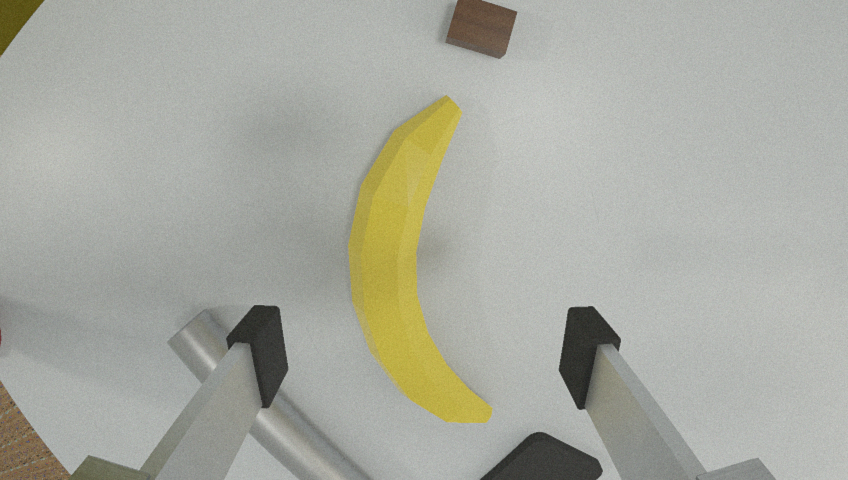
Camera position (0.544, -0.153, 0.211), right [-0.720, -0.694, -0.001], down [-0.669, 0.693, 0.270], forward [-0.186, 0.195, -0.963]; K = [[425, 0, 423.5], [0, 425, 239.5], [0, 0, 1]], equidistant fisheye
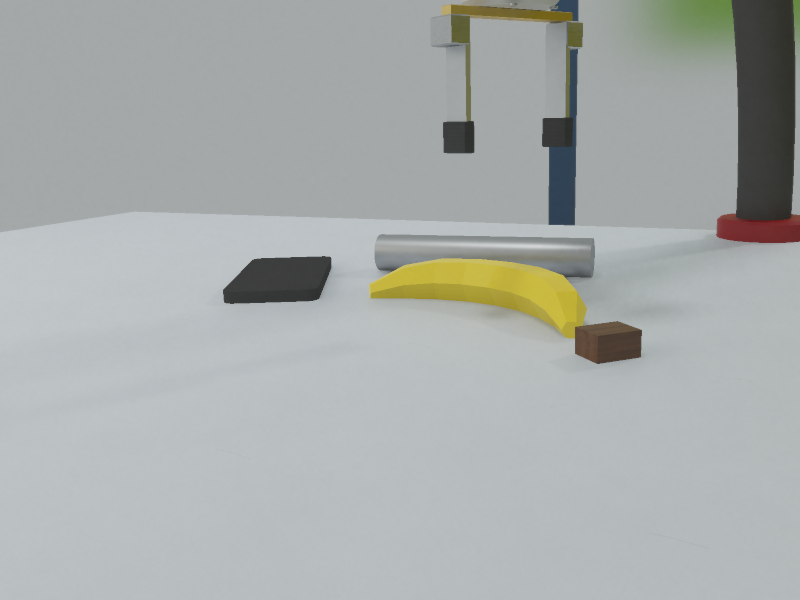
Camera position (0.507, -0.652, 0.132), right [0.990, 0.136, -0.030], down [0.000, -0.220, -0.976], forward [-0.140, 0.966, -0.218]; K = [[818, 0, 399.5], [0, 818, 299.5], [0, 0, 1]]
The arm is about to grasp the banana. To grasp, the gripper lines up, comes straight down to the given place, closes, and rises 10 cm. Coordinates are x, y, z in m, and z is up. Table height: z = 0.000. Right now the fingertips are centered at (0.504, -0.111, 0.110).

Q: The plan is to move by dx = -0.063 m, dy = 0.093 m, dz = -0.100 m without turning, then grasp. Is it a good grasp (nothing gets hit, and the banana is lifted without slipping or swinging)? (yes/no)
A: no

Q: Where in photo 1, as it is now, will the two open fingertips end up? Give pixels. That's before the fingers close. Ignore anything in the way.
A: (328, 416) and (457, 419)

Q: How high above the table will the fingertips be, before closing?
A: 0.010 m

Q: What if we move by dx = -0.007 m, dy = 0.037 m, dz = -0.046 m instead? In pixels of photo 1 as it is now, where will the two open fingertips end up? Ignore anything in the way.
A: (279, 350) and (469, 355)
